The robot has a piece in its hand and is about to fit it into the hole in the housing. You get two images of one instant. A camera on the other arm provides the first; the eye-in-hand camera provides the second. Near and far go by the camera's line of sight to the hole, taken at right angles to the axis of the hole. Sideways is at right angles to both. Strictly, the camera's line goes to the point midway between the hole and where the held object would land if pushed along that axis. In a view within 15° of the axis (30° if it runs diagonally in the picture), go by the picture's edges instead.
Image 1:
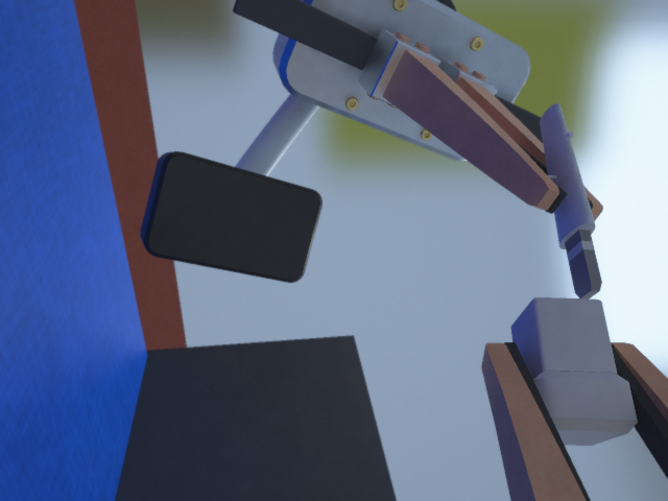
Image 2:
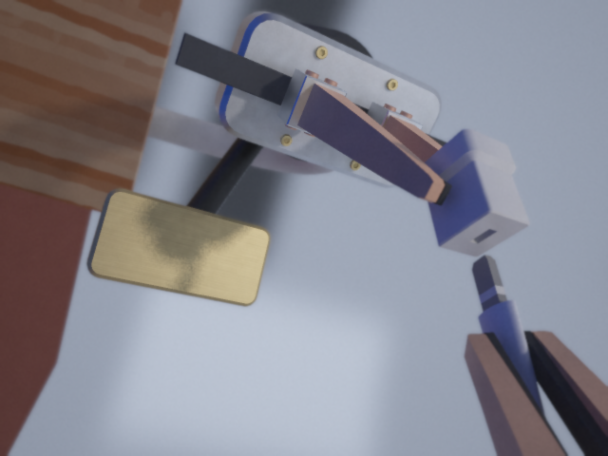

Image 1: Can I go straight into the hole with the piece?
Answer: Not yet. Turn the piece 8° clockwise, as seen from its back end. Shift the piece 7.2 mm to the left and 3.4 mm away from the viewer. Then slide it straight in.
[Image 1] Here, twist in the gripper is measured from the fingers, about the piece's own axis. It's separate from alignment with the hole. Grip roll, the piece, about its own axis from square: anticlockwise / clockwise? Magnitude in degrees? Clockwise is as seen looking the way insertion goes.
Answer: 21° clockwise
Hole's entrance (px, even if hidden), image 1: [553, 313]
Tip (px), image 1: [589, 295]
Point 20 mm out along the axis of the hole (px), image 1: [539, 228]
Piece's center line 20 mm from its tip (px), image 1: [570, 208]
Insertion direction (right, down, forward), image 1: [-0.04, 0.88, -0.48]
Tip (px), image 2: [481, 259]
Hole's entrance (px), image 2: [483, 236]
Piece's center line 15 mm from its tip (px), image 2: [498, 318]
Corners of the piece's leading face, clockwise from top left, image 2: [473, 262], [484, 254], [490, 255], [478, 263]
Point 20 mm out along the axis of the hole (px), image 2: [509, 320]
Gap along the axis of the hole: 1.6 mm
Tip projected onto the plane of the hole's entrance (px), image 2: [479, 253]
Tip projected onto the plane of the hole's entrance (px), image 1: [591, 303]
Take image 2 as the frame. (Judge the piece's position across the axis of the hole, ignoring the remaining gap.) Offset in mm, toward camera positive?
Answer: -7.8 mm
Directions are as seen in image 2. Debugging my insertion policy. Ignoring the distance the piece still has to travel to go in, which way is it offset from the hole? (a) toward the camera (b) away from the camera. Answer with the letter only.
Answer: b
